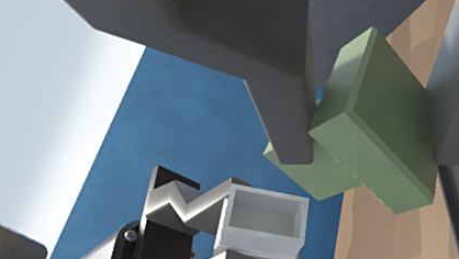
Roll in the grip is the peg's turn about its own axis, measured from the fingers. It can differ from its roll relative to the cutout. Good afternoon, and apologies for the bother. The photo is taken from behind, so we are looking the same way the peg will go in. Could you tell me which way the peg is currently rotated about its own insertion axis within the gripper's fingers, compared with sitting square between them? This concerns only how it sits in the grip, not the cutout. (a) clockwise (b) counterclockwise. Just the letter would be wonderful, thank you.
a
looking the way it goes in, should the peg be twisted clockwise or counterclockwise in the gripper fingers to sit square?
counterclockwise
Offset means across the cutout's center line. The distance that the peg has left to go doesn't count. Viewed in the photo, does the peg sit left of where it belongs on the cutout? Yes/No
No
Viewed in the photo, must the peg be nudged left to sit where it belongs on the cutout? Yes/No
Yes
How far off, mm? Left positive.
-1.9 mm
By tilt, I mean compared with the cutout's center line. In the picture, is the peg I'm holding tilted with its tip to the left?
Yes
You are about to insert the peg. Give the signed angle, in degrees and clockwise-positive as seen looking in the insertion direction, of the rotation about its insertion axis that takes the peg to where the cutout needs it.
-14°
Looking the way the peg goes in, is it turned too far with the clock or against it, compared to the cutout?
With it
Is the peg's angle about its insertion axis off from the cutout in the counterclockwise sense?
No.
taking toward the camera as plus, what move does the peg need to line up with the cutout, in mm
+7.5 mm
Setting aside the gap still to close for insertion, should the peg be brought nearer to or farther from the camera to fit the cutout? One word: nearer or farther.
nearer
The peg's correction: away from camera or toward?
Toward the camera.
